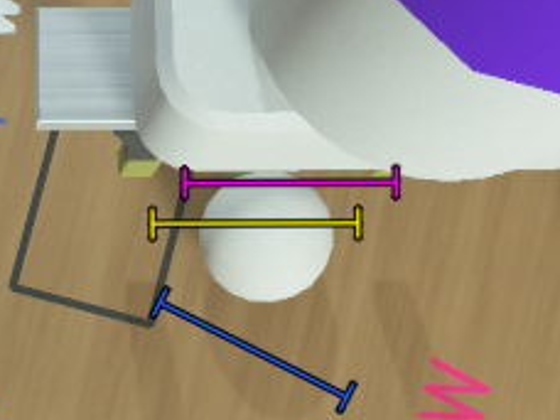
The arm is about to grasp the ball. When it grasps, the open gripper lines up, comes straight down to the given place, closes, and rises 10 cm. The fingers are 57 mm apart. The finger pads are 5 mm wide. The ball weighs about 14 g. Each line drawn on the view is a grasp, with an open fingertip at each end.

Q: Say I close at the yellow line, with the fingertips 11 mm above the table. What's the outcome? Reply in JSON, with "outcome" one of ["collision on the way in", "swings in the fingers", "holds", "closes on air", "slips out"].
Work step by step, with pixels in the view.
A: Open fingertips: (152, 223) and (358, 223)
Way in: clear.
The fingers overlap it by 24 mm from their tips.
Width at the pads: 34 mm
Once gripped, the pads press on it about 10° from head-on.
Weight: about 14 g
Center of mass: (265, 236), 5 mm horizontally from the middle of where it's gripped
The pads can hold that.
Answer: {"outcome": "holds"}
